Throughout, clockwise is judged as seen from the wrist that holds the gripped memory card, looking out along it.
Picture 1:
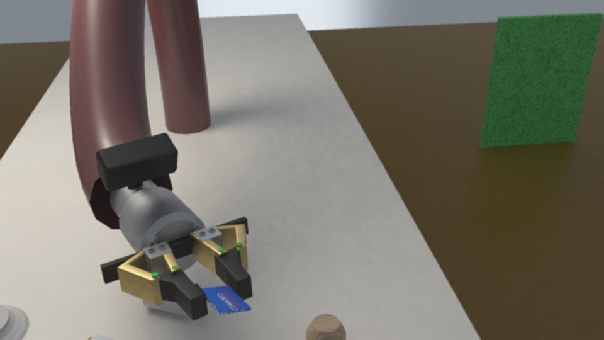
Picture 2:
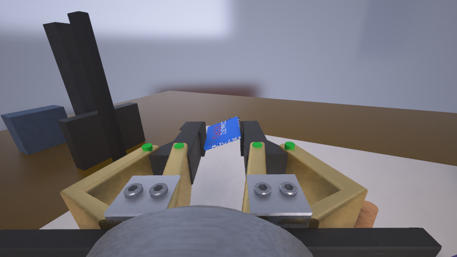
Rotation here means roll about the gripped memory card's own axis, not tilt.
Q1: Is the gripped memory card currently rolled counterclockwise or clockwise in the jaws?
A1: Counterclockwise

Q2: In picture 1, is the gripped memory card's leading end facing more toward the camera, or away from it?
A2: Toward

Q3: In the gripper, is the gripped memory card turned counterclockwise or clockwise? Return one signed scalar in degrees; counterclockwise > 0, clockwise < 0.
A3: 19

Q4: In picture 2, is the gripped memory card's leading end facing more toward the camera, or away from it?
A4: Away
